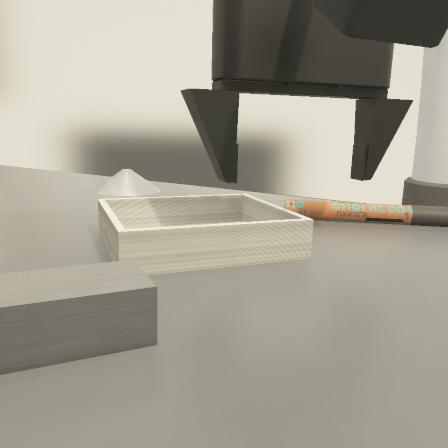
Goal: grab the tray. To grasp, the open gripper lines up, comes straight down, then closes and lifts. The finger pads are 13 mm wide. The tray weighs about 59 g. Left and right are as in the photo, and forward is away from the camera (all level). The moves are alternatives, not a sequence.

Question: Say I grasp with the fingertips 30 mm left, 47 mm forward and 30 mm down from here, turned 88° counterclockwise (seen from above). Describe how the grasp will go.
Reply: A finger hits the tray on the way in.

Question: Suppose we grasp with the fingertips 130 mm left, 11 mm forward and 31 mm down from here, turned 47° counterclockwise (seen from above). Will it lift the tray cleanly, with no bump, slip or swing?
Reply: No

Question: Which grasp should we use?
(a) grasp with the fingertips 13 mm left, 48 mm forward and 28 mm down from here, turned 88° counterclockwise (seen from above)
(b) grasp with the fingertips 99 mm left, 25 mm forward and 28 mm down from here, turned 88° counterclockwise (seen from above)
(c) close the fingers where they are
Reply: (b)
